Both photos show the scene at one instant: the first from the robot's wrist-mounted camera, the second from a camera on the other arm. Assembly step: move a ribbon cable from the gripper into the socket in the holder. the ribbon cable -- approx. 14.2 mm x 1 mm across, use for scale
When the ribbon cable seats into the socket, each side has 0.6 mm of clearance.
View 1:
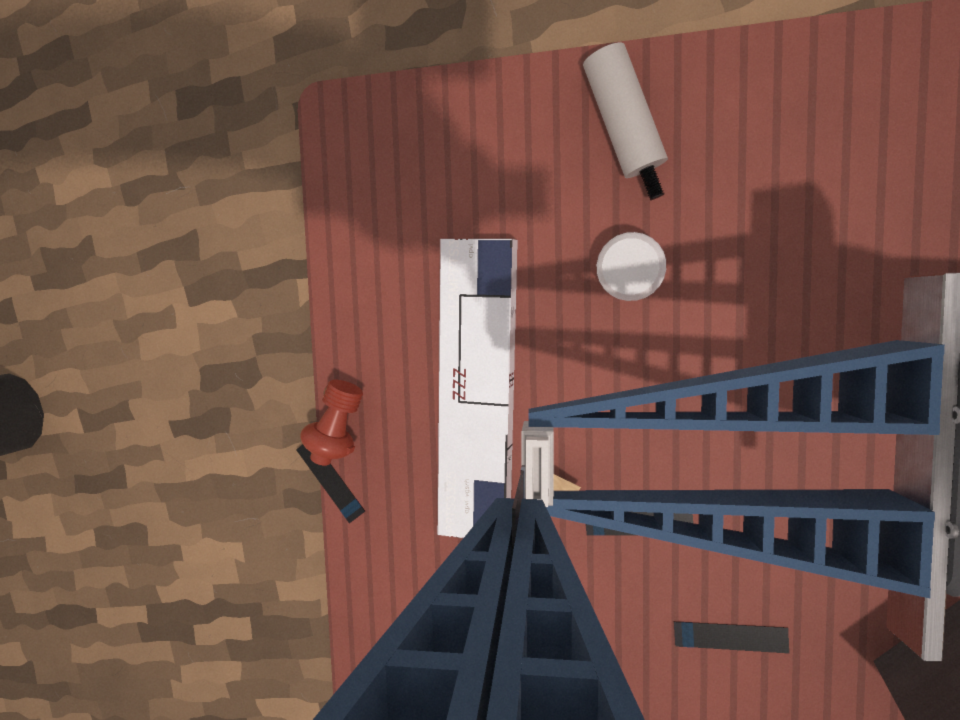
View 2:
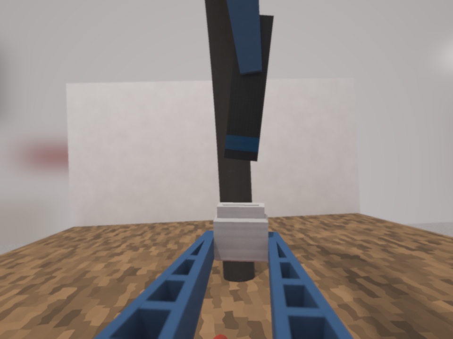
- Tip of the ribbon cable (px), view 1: (523, 492)
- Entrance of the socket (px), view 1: (537, 473)
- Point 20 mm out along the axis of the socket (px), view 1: (535, 493)
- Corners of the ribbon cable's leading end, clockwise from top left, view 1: (521, 464), (525, 465), (525, 519), (521, 519)
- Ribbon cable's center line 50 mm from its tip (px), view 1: (515, 538)
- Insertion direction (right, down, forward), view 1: [0.11, -0.08, 0.99]
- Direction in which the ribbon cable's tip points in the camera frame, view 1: [0.10, 0.03, 0.99]
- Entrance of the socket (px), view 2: (240, 204)
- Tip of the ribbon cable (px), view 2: (240, 159)
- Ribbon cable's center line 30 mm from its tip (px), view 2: (248, 87)
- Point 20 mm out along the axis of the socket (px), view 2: (240, 158)
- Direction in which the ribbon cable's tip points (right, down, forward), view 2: [-0.09, 0.98, 0.18]
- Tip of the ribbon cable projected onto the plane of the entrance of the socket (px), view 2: (241, 202)
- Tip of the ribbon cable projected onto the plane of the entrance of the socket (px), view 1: (526, 473)

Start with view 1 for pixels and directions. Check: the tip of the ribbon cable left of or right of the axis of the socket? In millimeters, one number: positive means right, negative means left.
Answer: -3

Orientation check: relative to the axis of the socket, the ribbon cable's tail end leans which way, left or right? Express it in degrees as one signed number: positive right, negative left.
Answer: 1

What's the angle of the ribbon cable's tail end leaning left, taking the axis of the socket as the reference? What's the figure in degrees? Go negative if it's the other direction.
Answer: -1

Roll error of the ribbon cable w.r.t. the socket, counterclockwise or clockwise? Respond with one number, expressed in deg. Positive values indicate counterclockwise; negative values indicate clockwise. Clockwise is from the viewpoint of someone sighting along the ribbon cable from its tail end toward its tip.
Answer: 0

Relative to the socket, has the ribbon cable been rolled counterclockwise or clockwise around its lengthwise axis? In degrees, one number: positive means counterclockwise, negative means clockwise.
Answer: 0

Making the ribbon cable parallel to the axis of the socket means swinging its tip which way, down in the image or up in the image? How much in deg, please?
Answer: Up, 7 degrees

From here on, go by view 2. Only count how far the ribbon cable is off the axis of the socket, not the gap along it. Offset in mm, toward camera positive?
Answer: -3 mm

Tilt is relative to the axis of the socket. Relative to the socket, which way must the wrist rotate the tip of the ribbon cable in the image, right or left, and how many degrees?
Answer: Right, 7 degrees

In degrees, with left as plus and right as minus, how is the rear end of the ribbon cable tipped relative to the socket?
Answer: -7°
